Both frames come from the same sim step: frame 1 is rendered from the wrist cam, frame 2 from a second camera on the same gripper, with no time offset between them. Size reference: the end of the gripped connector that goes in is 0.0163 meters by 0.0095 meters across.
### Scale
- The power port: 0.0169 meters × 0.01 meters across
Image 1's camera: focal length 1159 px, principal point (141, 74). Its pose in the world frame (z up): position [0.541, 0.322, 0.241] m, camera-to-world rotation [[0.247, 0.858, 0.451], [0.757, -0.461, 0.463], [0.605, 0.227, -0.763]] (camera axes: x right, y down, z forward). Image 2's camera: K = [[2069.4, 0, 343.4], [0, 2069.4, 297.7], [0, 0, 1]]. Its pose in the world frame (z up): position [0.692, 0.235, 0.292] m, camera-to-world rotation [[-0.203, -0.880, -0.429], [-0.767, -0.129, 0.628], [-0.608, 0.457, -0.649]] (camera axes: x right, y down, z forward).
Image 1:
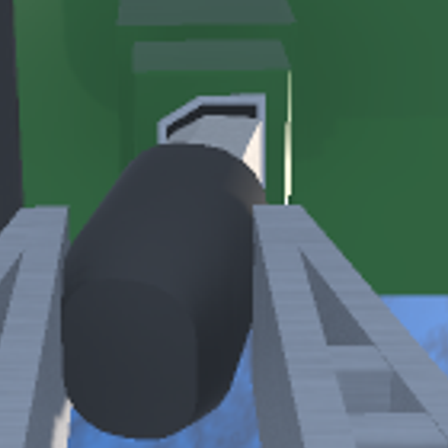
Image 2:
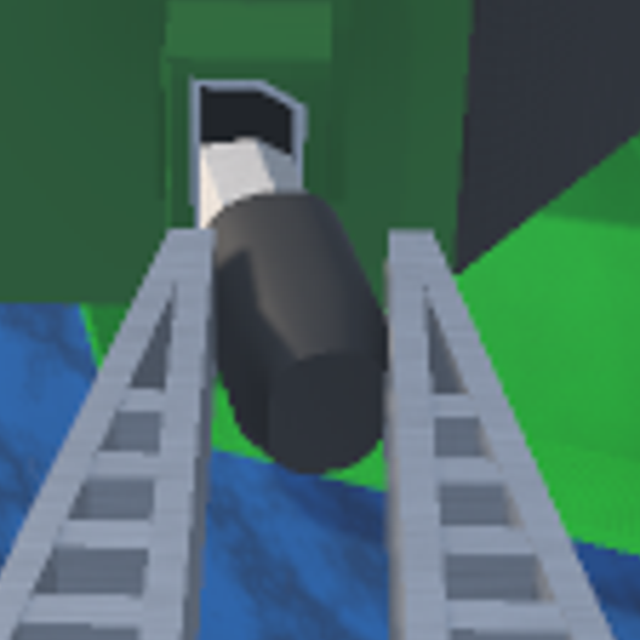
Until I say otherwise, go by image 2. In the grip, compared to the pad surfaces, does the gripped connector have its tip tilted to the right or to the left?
left
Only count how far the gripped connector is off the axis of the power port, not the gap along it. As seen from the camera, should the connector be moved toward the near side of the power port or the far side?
near
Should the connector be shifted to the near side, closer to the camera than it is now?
Yes
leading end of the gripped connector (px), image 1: (216, 186)
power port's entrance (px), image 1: (211, 174)
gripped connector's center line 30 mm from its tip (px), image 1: (145, 327)
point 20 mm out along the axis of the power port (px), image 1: (221, 253)
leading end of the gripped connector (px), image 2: (244, 205)
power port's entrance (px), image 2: (247, 155)
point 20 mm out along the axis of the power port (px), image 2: (241, 264)
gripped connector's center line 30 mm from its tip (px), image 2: (313, 379)
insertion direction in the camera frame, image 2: [-0.01, -0.59, 0.81]
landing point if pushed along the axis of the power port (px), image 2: (246, 168)
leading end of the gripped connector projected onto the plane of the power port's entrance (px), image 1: (212, 161)
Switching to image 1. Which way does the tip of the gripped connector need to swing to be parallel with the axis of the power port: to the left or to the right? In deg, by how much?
left, 14°
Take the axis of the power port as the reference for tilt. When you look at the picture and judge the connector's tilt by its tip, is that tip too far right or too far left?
The tip is too far right.
